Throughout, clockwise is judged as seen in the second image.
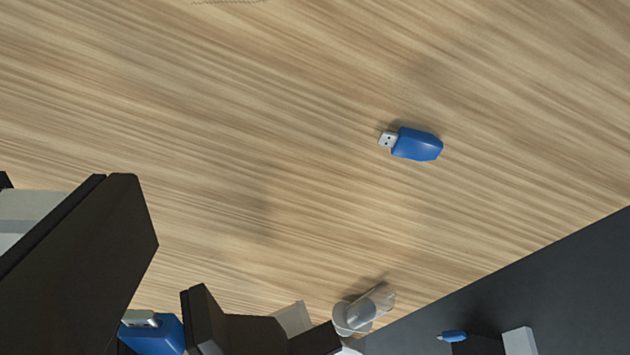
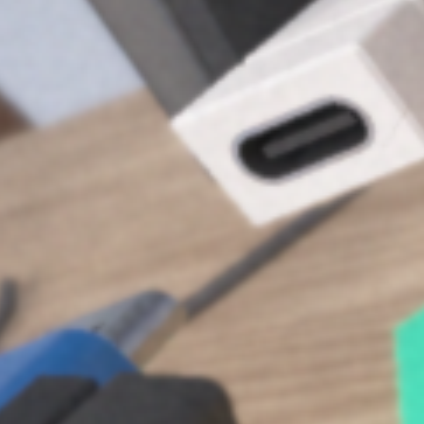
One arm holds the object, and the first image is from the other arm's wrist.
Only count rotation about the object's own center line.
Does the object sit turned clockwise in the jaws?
no

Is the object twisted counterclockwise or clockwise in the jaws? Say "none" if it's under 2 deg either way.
counterclockwise
